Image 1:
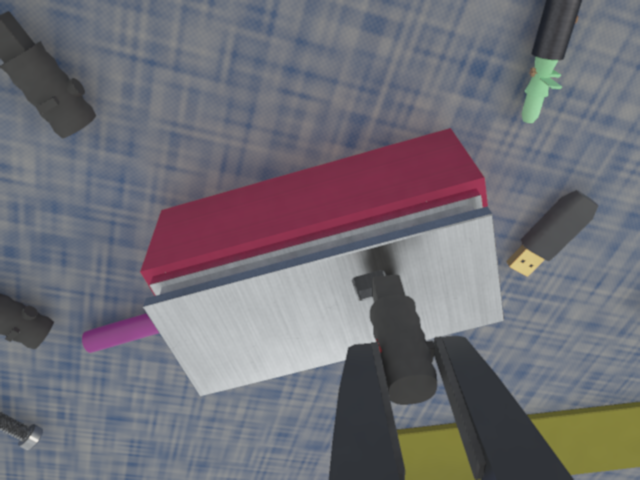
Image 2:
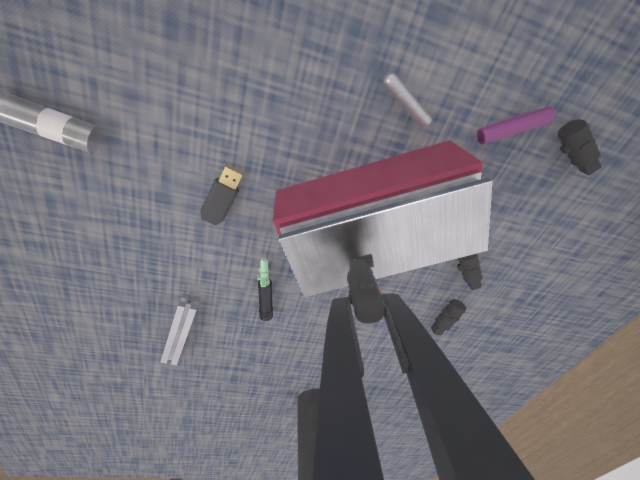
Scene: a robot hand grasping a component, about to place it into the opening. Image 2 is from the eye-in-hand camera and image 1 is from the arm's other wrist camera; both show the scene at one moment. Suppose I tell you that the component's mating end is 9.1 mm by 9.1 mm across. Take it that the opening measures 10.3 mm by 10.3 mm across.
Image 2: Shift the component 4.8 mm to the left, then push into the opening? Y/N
No. That move goes the wrong way. Tilt the component's rear end 6° further from the camera, pivoting on its tip. Roll it 13° anticlockwise, as seen from its rear end. Move the component 4.8 mm to the right. Then guide it straight in.
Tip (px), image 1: (385, 284)
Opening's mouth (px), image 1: (370, 286)
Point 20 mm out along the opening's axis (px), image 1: (380, 327)
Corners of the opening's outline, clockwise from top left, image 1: (352, 278), (382, 270), (388, 293), (359, 301)
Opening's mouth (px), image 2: (364, 262)
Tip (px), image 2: (356, 265)
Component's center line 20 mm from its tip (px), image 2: (362, 286)
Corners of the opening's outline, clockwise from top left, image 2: (354, 258), (371, 254), (374, 267), (357, 271)
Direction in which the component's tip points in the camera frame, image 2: [-0.05, -0.47, 0.88]
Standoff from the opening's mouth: 1.0 mm
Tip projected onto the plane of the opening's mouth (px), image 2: (356, 264)
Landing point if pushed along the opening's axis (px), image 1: (385, 282)
